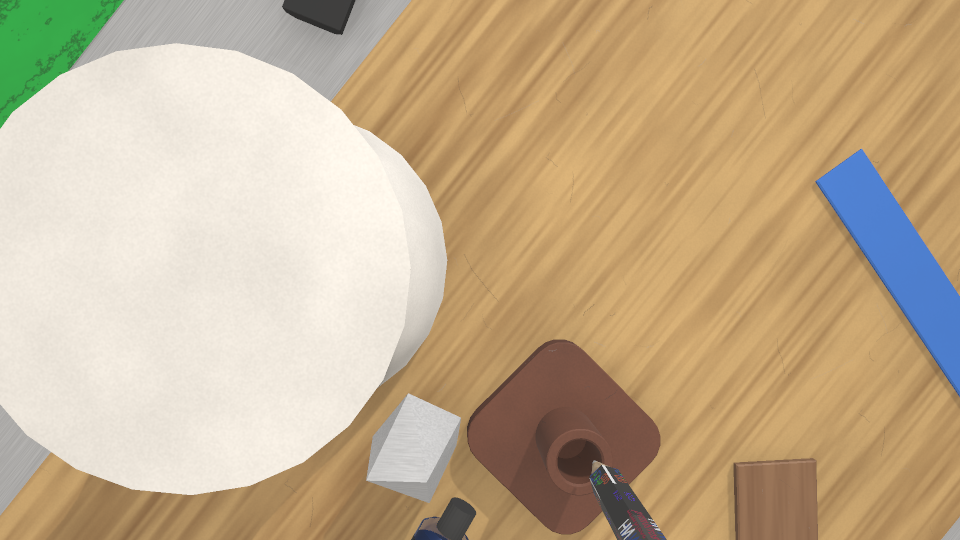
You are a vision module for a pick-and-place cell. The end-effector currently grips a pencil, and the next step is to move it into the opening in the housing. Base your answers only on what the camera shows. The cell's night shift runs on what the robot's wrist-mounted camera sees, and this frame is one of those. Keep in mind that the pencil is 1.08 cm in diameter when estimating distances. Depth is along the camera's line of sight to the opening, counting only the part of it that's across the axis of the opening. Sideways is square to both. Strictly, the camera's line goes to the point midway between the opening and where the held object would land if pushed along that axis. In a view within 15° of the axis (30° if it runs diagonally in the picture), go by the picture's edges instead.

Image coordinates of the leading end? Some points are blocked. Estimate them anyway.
(594, 461)
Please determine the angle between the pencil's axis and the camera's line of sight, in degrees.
20.5 degrees
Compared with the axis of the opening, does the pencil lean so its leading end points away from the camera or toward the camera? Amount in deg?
away, 2.8 degrees
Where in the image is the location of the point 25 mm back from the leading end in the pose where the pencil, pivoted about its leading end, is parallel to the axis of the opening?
(613, 491)
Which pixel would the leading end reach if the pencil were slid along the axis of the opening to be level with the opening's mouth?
(590, 455)
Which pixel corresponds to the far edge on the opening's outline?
(591, 481)
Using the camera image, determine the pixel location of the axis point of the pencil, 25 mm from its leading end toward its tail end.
(610, 488)
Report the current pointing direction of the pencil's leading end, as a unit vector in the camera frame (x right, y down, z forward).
[0.00, 0.00, 1.00]
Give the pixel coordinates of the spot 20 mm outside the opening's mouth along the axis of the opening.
(592, 484)
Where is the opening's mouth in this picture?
(580, 462)
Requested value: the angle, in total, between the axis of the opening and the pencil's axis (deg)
3.0 degrees
